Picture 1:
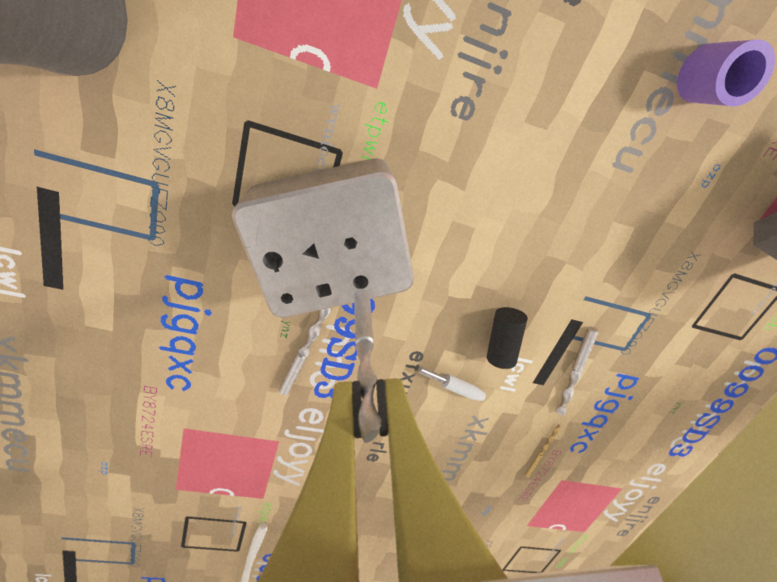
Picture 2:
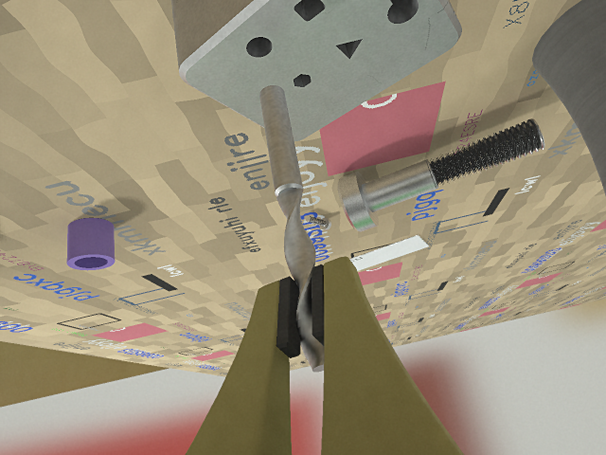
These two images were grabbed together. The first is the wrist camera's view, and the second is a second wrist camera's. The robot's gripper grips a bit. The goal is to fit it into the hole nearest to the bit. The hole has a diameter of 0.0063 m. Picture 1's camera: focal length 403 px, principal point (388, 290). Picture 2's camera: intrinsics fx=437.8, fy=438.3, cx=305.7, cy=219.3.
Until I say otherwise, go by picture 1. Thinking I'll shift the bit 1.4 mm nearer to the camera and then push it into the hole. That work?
Not yet. That move goes the wrong way. Swing the bit's back end 5.2° nearer to the camera, pivoting on its leading end. Shift the bit 1.4 mm further from the camera. Then guide it straight in.
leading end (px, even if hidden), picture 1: (361, 295)
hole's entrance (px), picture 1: (360, 282)
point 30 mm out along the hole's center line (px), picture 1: (364, 322)
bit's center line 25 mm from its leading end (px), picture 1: (364, 338)
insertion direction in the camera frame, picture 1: [-0.10, -0.48, 0.87]
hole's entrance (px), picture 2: (259, 47)
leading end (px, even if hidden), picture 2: (271, 92)
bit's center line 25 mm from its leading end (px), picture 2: (287, 181)
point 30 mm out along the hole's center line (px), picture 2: (281, 151)
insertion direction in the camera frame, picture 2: [-0.20, -0.90, 0.40]
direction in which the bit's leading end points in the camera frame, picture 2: [-0.17, -0.86, 0.48]
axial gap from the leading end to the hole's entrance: 13.2 mm
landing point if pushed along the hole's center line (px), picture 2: (262, 50)
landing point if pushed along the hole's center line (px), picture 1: (360, 279)
